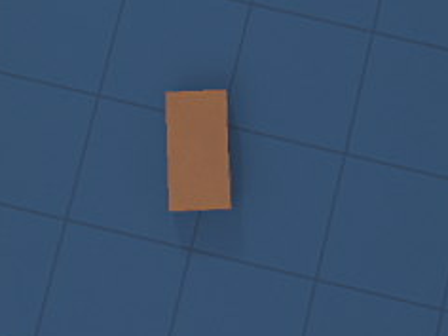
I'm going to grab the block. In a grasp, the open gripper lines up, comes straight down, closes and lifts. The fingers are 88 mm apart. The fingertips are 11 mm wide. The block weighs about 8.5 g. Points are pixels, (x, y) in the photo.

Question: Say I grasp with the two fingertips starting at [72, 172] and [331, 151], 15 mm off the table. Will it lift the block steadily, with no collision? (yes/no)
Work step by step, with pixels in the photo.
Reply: Way in: clear.
Between the pads: nothing. They close 4 mm short of it.
Answer: no
